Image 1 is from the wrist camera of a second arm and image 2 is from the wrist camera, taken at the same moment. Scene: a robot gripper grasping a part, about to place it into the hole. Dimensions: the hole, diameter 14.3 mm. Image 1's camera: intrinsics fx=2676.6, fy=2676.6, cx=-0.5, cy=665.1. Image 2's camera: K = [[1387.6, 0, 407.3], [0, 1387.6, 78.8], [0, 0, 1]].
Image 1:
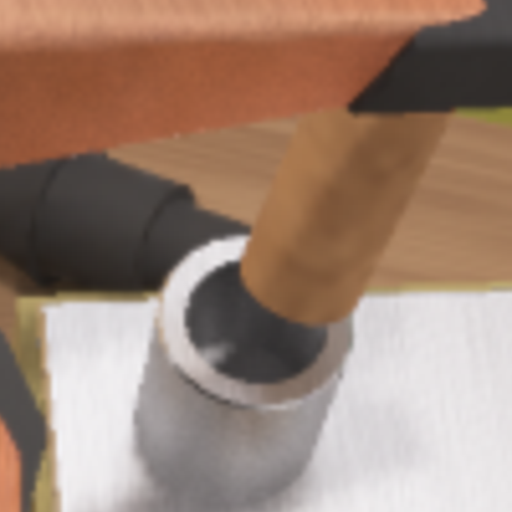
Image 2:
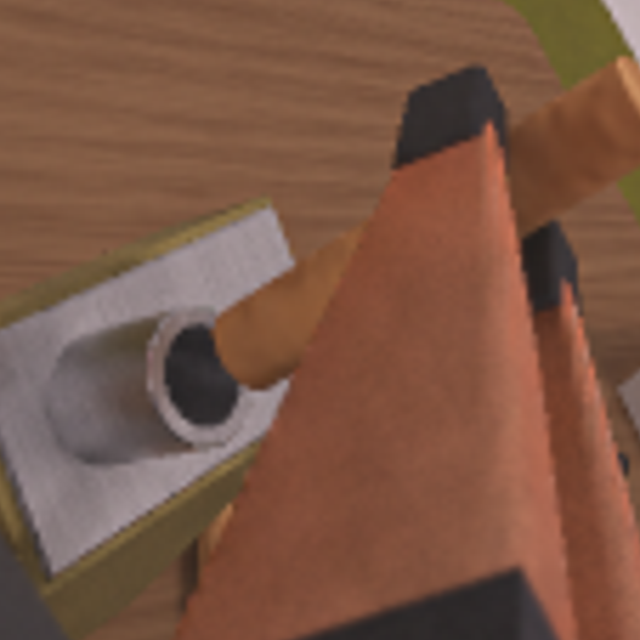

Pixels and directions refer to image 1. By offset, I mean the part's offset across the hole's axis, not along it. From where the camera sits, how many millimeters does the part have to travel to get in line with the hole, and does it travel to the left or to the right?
3 mm, to the left

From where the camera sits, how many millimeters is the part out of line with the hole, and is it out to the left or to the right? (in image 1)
3 mm, to the right

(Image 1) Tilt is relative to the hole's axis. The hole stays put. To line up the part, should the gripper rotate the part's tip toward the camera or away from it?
Rotate the tip 17° away from the camera.

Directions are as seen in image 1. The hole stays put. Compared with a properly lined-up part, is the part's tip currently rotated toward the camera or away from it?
The tip is rotated 17° toward the camera.

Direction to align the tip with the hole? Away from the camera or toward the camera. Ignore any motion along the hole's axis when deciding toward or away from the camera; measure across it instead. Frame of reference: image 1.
toward

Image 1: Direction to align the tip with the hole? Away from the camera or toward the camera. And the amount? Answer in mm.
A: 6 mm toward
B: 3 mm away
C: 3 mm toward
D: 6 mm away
C
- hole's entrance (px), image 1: [256, 320]
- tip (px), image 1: [300, 277]
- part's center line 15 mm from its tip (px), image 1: [353, 164]
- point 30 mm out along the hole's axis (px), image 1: [307, 150]
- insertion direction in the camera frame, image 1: [-0.06, 0.38, 0.92]
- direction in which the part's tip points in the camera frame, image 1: [-0.24, 0.58, 0.78]
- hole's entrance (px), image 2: [203, 375]
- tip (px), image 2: [246, 349]
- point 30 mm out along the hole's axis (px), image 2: [367, 338]
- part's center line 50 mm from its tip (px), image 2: [536, 170]
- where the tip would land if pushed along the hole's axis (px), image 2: [217, 356]
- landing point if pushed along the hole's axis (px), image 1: [290, 307]
